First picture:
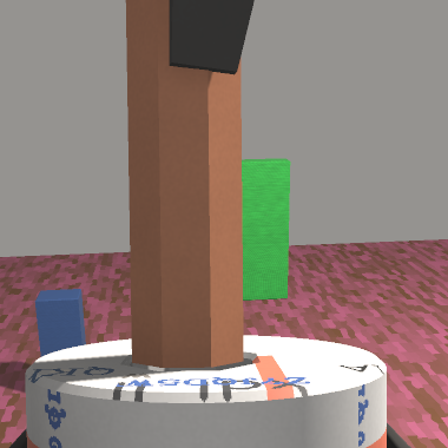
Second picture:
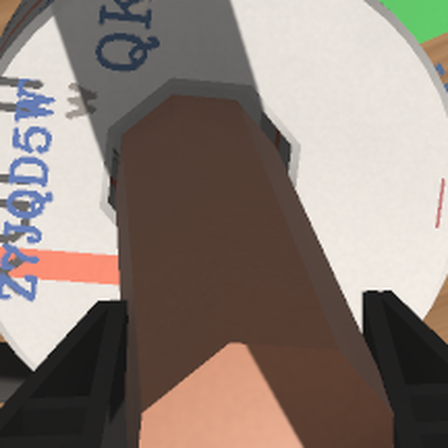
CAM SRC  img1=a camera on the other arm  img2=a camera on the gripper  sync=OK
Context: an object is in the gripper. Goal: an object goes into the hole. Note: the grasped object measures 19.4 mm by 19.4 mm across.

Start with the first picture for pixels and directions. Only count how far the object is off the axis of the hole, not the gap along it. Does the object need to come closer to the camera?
No.

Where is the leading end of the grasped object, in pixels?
x=188, y=358

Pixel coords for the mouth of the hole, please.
x=191, y=358

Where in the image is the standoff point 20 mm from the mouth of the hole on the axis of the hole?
x=189, y=248

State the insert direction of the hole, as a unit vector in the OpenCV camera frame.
[0.01, 1.00, 0.05]

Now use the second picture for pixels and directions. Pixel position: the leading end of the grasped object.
x=196, y=172

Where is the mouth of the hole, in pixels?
x=200, y=176

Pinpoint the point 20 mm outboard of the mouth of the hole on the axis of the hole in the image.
x=213, y=228

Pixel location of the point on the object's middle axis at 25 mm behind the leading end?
x=212, y=240

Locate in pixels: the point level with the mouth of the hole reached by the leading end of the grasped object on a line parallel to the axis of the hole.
x=195, y=172

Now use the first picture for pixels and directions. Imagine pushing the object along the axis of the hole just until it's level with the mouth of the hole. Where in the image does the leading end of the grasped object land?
x=188, y=359
